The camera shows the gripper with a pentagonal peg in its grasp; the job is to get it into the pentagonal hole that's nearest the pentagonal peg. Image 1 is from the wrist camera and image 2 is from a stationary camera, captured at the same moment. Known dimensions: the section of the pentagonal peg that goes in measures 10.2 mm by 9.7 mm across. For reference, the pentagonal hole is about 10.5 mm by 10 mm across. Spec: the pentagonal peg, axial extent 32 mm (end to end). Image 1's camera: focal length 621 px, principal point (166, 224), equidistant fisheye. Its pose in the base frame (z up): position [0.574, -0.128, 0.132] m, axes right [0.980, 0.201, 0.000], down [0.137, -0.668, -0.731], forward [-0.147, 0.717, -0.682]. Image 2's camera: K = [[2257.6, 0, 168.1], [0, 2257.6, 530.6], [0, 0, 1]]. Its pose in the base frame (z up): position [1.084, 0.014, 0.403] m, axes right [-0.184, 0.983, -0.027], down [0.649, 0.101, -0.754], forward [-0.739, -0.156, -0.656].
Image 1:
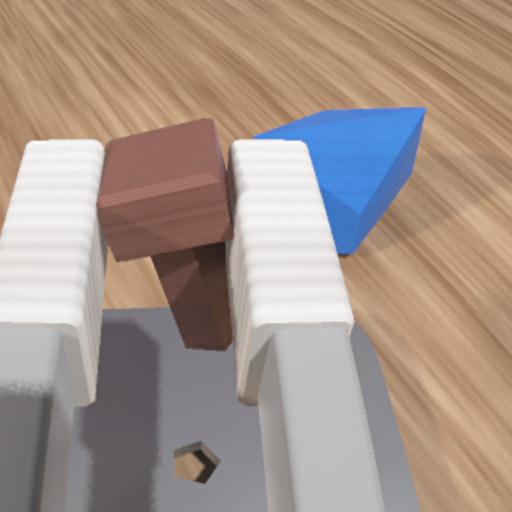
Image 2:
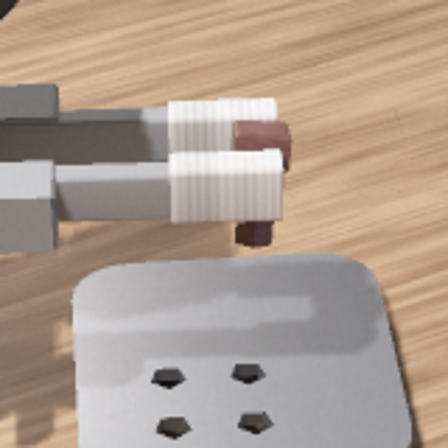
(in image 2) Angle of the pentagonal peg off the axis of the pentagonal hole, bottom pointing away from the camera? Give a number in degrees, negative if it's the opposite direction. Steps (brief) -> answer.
If it were straight, the pentagonal peg would be seen about 56° from end-on
It's seen about 72° from end-on
Its top leans 72 - 56 = 16° away from the camera, so its bottom points toward the camera
So: -16
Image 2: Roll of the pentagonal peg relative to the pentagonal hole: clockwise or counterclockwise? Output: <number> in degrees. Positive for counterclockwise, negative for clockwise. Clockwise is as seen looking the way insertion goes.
-3
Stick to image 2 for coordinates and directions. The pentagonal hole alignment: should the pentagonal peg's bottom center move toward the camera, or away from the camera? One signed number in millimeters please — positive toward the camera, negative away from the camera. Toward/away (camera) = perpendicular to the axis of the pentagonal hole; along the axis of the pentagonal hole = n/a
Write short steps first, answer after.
Image 2: bottom at (252, 242), pentagonal hole at (248, 373)
Image 1: bottom at (212, 328), pentagonal hole at (195, 462)
Let g be the gap along the axis, d the offset away from image 2's camera, and s the offset to the right in image 2
s ≈ 1.5 mm
In image 2 it looks 35.9 mm out along the axis: 0.8 g + 0.6 d = 35.9
In image 1 it looks 0.9 mm across the axis (right is positive): -1.0 d - 0.07 s = 0.9
Solving: g = 45.6 mm, d = -1.0 mm
So: -1.0
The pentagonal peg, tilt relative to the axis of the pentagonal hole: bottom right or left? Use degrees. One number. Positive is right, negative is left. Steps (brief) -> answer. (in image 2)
Bottom at (252, 242)
30 mm back along its center line: (261, 135)
If it were straight, that would be at (252, 147)
The difference has a component of 9.4 px right
At about 3.74 px/mm, that's 9.4 / 3.74 = 2.5 mm
Its top leans asin(2.5 / 30) = 5° that way, so its bottom points left
So: -5
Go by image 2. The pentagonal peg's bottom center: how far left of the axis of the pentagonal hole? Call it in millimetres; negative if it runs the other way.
-1.5
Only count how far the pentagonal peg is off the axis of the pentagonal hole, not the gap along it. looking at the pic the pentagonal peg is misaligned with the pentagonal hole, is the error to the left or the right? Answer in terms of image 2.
to the right
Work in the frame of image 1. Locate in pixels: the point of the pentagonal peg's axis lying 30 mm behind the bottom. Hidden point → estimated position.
(160, 169)
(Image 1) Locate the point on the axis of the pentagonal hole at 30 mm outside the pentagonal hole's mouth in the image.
(201, 389)
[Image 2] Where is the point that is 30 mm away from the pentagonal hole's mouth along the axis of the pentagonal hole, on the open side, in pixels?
(247, 287)
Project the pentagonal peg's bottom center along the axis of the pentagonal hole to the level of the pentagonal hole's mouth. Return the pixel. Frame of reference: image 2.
(253, 375)
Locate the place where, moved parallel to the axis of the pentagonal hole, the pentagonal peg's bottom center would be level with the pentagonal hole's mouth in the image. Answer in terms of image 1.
(200, 456)
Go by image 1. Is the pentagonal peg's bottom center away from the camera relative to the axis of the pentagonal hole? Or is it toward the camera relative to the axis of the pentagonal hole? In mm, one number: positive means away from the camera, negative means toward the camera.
1.5
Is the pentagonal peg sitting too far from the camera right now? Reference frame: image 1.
Yes
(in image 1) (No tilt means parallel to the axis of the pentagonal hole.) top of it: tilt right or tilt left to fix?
right
